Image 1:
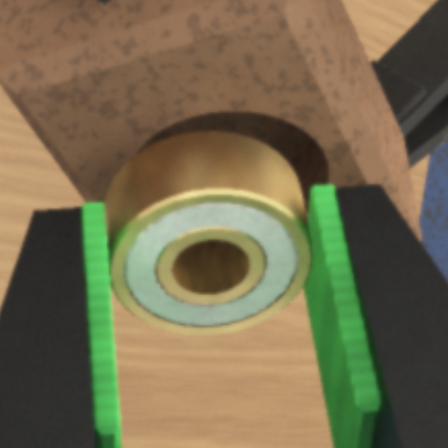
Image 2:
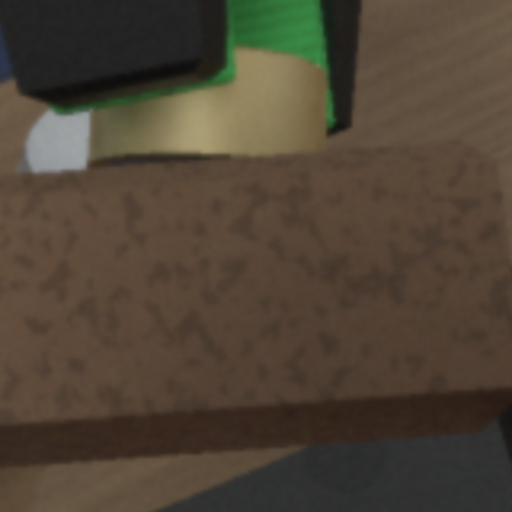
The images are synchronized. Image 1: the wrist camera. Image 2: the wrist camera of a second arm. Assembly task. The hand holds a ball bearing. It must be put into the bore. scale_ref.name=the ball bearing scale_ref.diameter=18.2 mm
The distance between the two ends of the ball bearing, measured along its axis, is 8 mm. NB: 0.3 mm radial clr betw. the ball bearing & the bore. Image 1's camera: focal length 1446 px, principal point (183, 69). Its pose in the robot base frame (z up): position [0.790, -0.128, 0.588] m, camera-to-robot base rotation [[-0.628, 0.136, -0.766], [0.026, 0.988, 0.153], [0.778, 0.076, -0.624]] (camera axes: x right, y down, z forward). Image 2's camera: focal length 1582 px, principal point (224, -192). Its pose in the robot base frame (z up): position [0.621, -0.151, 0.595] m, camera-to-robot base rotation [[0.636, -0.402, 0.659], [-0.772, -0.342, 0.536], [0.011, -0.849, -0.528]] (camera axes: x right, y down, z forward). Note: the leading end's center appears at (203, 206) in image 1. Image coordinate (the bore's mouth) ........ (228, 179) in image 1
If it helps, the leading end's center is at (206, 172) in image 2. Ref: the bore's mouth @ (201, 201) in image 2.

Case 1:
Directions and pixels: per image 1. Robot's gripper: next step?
Swing the ball bearing's rear end 3° left and 8° farther from the camera, pivoting on its leading end. Shift the ball bearing 2.5 mm right. Then push it straight in.
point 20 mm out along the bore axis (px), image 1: (240, 362)
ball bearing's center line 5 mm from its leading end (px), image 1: (208, 244)
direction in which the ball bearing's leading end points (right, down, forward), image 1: [-0.08, -0.61, 0.79]
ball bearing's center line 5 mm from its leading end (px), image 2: (208, 106)
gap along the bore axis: 2.8 mm
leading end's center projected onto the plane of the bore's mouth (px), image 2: (208, 208)
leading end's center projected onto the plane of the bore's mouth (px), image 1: (202, 183)
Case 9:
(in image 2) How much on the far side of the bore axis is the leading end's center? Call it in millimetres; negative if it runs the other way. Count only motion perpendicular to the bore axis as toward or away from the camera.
+2.5
